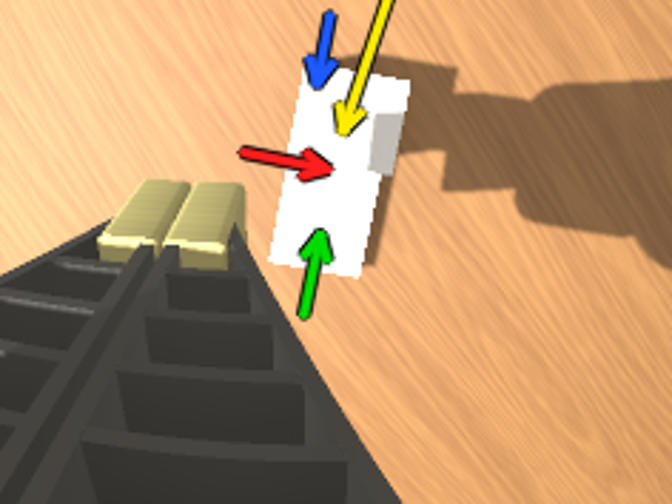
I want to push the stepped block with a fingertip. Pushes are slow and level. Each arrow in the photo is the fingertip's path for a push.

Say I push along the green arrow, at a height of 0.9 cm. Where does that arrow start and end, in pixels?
From [303, 314] to [320, 234]

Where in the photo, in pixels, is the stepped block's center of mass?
[339, 146]

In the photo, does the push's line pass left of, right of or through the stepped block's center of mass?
Through it

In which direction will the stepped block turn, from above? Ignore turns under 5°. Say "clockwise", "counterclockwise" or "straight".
straight
